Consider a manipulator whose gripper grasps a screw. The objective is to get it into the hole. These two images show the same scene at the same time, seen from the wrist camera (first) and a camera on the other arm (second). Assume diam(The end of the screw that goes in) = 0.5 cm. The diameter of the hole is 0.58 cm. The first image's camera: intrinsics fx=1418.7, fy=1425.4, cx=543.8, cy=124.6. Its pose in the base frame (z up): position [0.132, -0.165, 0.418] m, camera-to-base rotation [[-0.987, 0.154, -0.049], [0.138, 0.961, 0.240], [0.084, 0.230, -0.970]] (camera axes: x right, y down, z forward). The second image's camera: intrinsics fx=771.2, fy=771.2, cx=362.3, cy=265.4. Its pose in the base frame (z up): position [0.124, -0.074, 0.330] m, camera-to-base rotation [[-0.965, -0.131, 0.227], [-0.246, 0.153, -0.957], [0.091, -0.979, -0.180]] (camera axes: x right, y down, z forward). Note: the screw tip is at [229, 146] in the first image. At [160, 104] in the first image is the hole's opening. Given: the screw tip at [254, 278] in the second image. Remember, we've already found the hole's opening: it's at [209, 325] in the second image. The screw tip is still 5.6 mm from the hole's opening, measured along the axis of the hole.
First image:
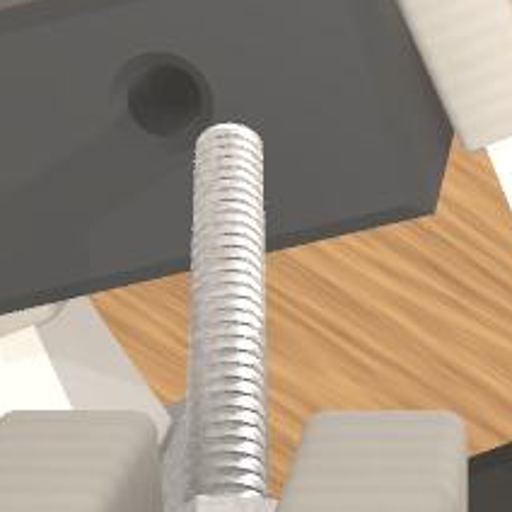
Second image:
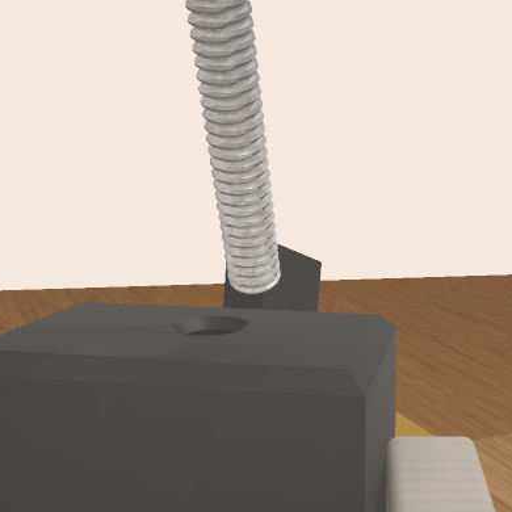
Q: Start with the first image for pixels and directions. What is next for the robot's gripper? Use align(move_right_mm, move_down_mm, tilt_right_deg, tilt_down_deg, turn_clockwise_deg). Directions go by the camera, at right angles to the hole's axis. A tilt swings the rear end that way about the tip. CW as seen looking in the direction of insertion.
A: align(-6.4, -1.8, -9, -27, 0)
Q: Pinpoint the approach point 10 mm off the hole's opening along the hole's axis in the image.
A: [123, 137]
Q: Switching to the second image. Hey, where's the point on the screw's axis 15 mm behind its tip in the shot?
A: [236, 138]
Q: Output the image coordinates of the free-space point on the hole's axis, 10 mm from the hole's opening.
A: [207, 227]
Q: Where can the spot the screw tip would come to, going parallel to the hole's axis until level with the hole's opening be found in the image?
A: [255, 335]
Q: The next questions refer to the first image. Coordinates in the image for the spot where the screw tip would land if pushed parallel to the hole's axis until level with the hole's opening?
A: [244, 127]
